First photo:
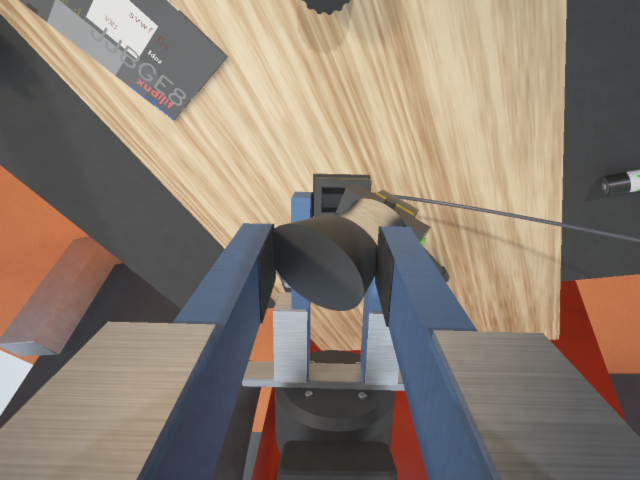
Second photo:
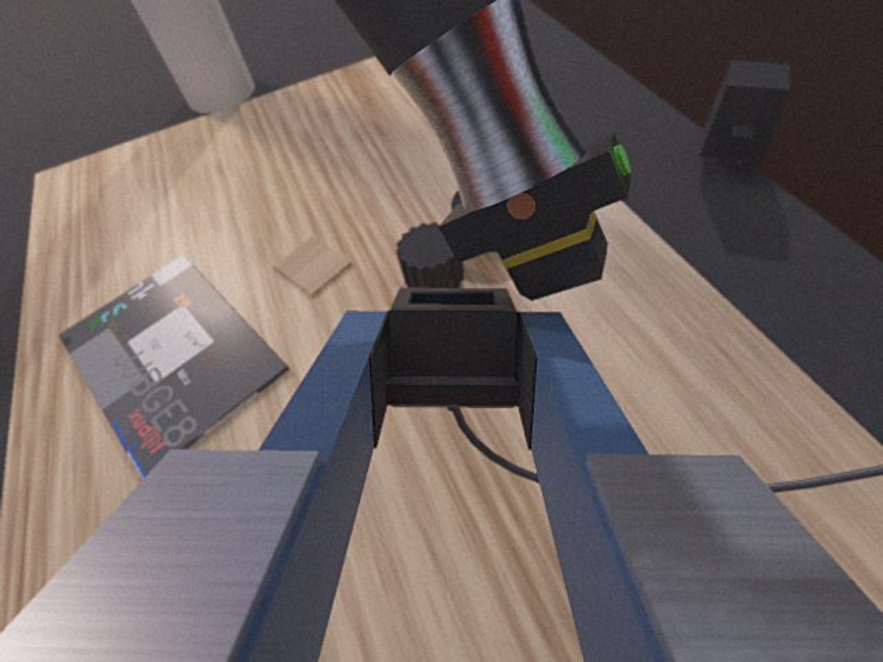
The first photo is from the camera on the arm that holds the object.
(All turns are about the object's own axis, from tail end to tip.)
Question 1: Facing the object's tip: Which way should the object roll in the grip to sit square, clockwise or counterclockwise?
clockwise
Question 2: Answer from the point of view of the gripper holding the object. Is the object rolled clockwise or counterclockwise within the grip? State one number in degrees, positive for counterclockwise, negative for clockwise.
-21
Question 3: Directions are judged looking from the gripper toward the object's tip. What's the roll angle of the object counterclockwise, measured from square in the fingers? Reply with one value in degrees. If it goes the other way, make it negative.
-21
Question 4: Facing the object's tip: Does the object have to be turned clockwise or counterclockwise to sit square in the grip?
clockwise
